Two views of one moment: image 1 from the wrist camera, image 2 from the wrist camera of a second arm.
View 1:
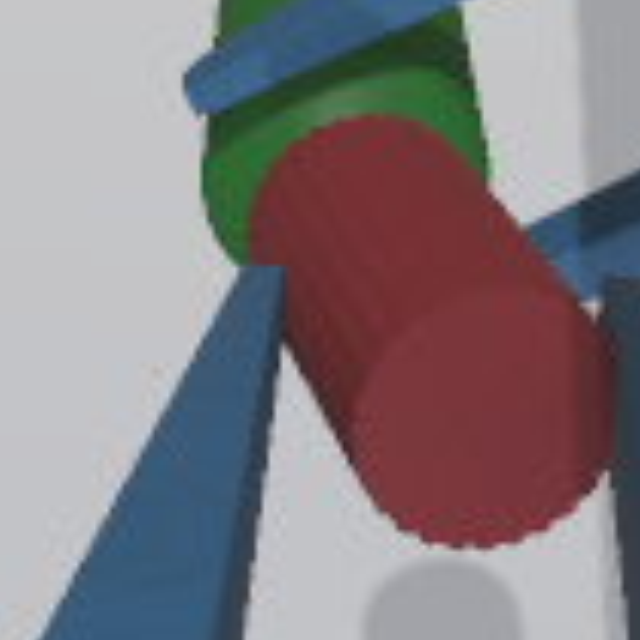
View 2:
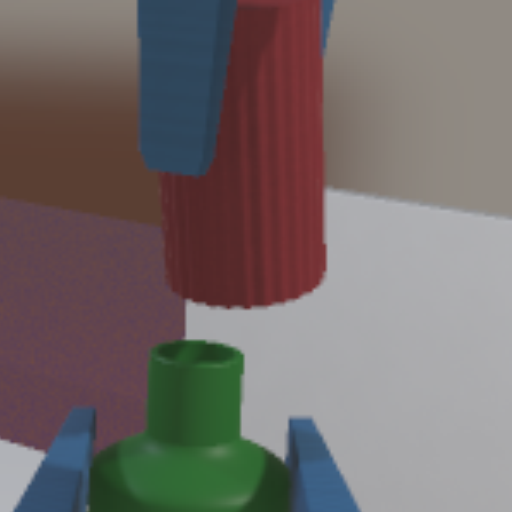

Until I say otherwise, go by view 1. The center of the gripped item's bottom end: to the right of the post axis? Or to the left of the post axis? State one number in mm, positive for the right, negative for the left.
1.1
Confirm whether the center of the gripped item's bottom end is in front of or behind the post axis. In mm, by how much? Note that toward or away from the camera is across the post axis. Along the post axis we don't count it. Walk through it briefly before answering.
View 1: leading end at (363, 228), post at (349, 248)
View 2: leading end at (245, 273), post at (196, 352)
Let g be the gap along the axis, d the offset away from view 1's camera, and s the offset to the right in view 1
s ≈ 1.1 mm
In view 1 it looks -1.4 mm out along the axis: 0.39 g + 0.92 d - 0.01 s = -1.4
In view 2 it looks 8.8 mm out along the axis: 0.96 g + 0.1 d - 0.25 s = 8.8
Solving: g = 10.1 mm, d = -5.8 mm
Answer: In front, 5.8 mm
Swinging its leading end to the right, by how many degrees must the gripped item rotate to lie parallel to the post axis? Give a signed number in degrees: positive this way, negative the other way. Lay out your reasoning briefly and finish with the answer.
Leading end at (363, 228)
30 mm back along its center line: (484, 410)
If it were straight, that would be at (373, 416)
The difference has a component of 111.8 px to the right
At about 16.57 px/mm, that's 111.8 / 16.57 = 6.7 mm
Its tail end leans asin(6.7 / 30) = 13° that way, so its leading end points to the left
Answer: 13
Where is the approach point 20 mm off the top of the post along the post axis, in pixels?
(354, 361)
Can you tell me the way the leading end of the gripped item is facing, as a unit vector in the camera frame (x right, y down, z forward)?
[-0.28, -0.26, 0.92]
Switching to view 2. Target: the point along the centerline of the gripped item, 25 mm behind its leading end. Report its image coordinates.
(236, 51)
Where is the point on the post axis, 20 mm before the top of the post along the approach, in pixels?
(205, 175)
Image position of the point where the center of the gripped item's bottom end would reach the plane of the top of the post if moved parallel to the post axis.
(240, 362)
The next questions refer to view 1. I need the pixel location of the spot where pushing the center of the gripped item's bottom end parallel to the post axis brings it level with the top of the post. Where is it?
(360, 177)
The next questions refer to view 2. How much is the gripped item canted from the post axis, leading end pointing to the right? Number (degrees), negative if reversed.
5
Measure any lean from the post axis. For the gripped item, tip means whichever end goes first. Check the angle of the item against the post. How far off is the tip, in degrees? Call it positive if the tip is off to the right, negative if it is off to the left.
+5°
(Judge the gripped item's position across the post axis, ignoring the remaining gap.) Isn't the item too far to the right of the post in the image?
Yes
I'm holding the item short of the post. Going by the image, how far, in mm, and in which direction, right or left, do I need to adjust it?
4.9 mm, left
